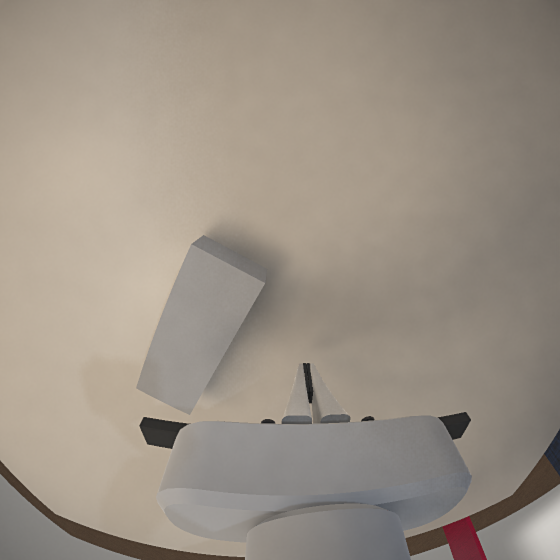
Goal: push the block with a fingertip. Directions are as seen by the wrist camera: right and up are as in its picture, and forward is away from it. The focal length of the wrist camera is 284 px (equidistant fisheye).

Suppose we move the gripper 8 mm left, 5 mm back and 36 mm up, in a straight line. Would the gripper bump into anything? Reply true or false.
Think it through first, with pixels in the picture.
Path of the gripper's tip: (305, 368) to (290, 298)
Height above the table: 15 mm to 7 mm
Nothing is in the way.
Answer: false

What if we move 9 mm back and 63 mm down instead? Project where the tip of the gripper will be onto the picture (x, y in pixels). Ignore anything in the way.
(303, 477)
